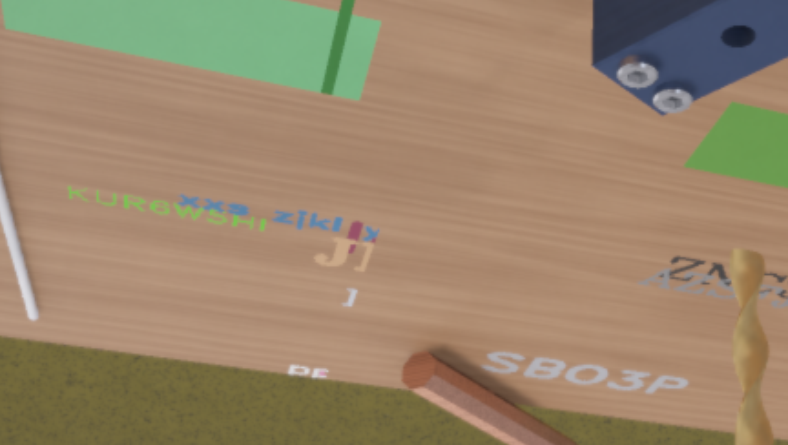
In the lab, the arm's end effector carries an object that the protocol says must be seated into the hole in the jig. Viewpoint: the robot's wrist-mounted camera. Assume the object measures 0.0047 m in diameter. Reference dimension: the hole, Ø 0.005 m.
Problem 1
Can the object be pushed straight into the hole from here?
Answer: Yes. It's lined up and straight, so slide it straight in.
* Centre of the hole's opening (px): (738, 36)
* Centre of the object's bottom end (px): (747, 253)
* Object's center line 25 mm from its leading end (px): (754, 435)
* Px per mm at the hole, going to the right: 7.0
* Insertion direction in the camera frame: [0.00, -0.90, 0.43]
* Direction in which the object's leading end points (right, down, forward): [0.01, -0.90, 0.43]
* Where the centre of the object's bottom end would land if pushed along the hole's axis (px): (738, 36)
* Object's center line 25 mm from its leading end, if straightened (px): (754, 435)
